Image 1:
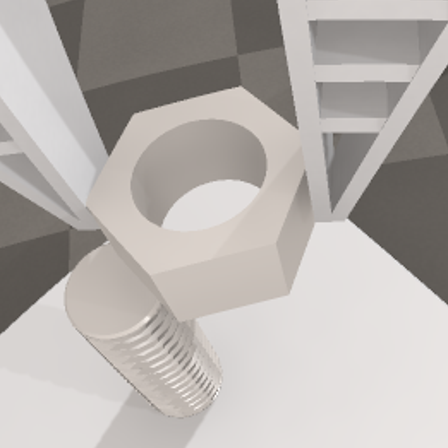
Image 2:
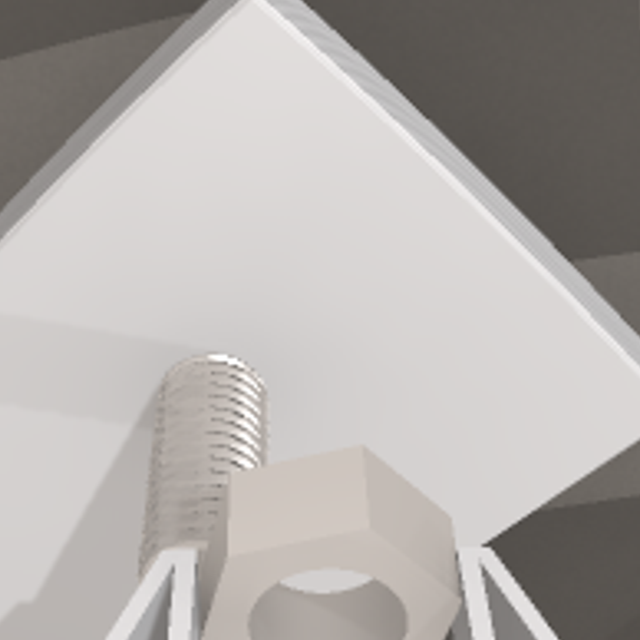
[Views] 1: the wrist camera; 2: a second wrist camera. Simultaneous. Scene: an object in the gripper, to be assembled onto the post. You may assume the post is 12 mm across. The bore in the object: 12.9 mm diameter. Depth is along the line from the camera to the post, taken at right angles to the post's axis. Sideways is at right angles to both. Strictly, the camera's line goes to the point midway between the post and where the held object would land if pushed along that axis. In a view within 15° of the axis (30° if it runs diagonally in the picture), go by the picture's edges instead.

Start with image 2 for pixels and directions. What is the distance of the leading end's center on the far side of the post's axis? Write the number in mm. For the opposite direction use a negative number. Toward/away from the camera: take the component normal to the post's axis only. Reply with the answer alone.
-6.6
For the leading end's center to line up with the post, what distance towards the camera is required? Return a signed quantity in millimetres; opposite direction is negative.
-6.6
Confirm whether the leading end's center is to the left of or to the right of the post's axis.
Right
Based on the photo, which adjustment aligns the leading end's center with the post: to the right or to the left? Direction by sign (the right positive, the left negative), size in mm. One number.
-10.7
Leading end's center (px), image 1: (219, 229)
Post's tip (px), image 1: (112, 286)
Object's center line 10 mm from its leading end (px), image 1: (198, 173)
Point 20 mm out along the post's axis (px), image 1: (32, 174)
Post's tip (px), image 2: (202, 592)
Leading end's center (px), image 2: (324, 539)
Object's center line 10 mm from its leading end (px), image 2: (328, 624)
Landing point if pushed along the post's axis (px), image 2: (324, 538)
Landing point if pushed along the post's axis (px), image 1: (219, 230)
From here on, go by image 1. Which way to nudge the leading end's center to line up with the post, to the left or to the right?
Left
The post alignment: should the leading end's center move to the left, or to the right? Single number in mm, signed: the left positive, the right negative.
12.6
